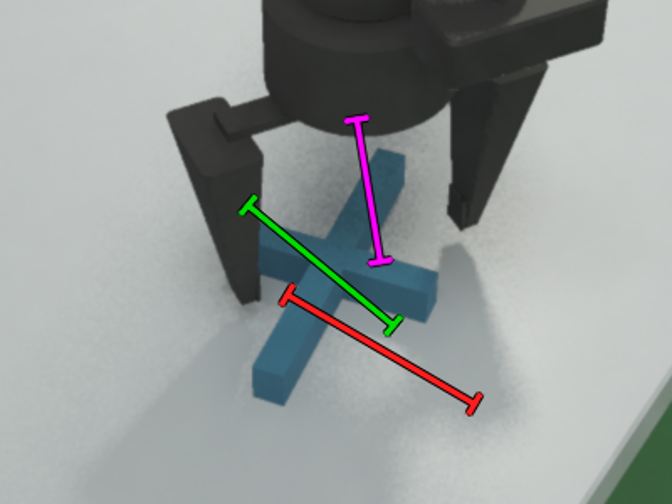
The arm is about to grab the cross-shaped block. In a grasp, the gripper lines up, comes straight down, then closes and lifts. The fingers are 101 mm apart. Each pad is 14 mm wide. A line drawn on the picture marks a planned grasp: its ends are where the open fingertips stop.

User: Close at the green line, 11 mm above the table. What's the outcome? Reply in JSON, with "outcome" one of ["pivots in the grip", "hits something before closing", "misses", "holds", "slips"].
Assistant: {"outcome": "holds"}
